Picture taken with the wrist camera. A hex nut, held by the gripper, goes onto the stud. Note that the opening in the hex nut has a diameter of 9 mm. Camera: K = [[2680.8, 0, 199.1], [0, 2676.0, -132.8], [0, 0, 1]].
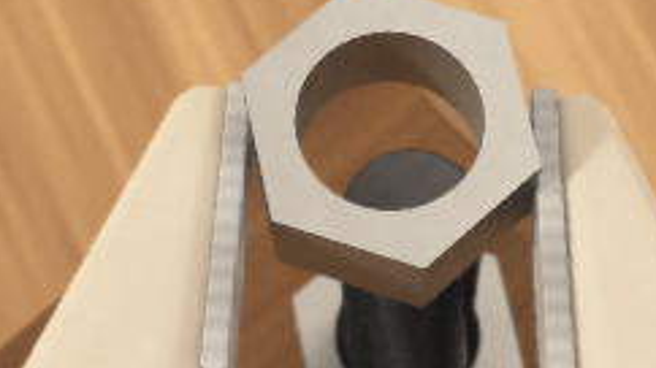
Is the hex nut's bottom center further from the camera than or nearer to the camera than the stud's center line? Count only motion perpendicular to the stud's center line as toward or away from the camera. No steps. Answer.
nearer
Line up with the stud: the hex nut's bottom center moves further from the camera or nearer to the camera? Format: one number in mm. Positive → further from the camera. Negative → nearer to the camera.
1.0
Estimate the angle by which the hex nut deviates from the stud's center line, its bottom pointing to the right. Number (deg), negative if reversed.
0
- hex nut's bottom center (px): [388, 166]
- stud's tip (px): [412, 215]
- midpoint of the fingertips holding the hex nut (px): [390, 120]
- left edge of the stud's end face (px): [340, 213]
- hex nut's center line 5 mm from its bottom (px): [389, 132]
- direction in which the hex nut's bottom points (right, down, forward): [0.06, 0.42, 0.90]
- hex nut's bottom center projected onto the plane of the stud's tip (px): [387, 233]
